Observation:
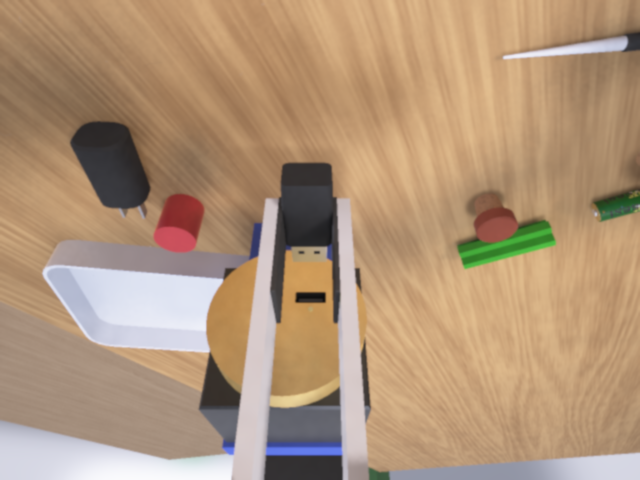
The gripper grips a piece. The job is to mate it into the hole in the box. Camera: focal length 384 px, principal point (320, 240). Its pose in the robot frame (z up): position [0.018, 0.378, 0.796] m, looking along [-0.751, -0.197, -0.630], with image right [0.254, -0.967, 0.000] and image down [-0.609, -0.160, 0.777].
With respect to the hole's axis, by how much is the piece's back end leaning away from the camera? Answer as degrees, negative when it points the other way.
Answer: -0.1
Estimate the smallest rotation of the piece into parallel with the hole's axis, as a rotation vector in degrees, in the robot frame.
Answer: [0, 0, 0]
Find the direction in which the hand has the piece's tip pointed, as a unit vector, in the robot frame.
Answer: [-0.97, -0.25, 0.00]
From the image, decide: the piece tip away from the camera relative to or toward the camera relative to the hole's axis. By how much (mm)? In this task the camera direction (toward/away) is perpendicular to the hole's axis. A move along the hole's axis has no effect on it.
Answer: toward, 0.1 mm
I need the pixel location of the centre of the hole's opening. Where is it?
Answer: (310, 297)
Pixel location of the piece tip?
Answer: (309, 257)
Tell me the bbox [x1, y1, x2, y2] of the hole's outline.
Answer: [295, 292, 326, 303]
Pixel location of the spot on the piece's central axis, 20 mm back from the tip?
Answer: (308, 219)
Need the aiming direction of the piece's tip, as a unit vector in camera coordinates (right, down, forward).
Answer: [0.00, 0.63, 0.78]
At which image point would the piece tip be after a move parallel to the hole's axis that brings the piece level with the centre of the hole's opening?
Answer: (311, 297)
